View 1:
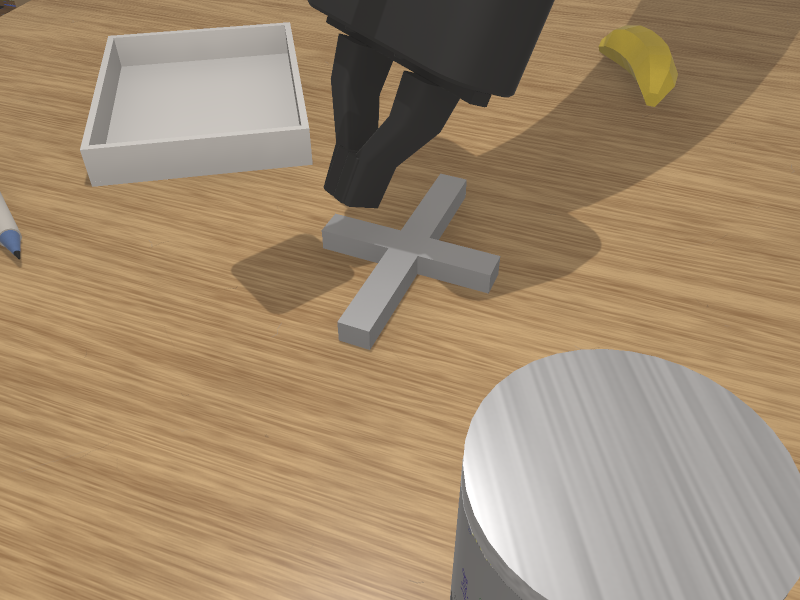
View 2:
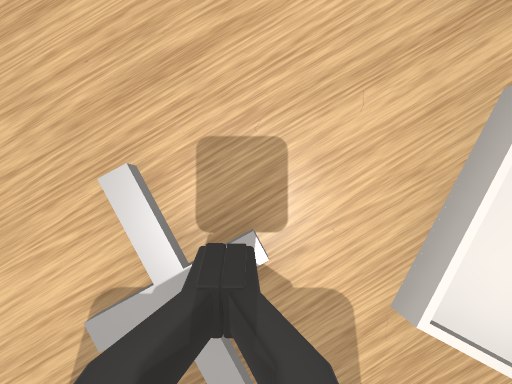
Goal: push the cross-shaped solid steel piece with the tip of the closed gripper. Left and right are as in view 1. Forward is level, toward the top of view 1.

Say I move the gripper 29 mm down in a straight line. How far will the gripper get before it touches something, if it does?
About 15 mm
